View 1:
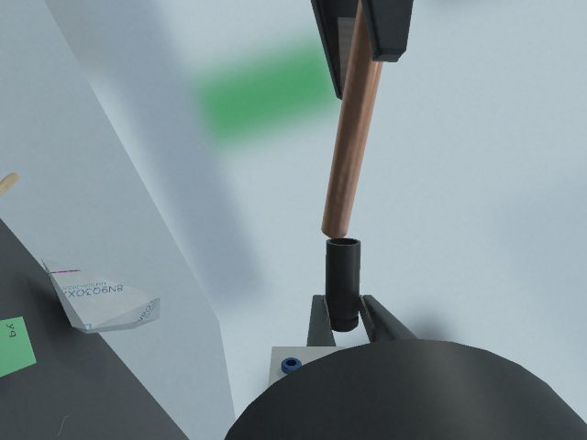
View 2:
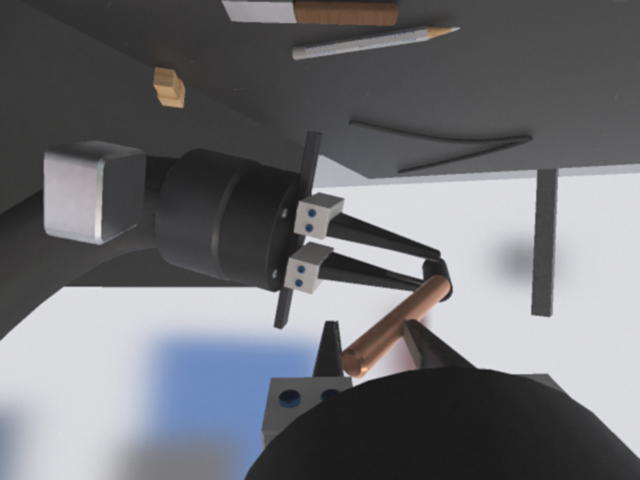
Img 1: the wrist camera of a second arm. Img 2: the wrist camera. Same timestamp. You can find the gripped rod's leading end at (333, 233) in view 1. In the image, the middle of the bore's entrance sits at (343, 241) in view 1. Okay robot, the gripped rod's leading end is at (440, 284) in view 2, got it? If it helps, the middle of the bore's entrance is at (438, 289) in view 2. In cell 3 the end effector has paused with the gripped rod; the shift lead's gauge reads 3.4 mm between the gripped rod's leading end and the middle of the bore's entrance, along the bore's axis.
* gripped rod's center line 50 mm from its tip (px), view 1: (358, 101)
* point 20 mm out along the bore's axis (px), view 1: (344, 189)
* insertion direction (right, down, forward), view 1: [0.00, 0.98, 0.18]
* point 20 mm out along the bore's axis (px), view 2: (441, 306)
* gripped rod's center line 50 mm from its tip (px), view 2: (393, 326)
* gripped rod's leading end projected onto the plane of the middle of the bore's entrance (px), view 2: (439, 281)
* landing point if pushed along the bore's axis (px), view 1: (333, 241)
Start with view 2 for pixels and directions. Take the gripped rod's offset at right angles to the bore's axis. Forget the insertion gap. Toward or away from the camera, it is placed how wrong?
Too much toward the camera
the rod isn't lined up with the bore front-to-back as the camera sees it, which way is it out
forward, toward the camera
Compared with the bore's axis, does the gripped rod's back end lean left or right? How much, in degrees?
left, 23°
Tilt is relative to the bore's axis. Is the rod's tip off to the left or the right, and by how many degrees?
The right, 23°
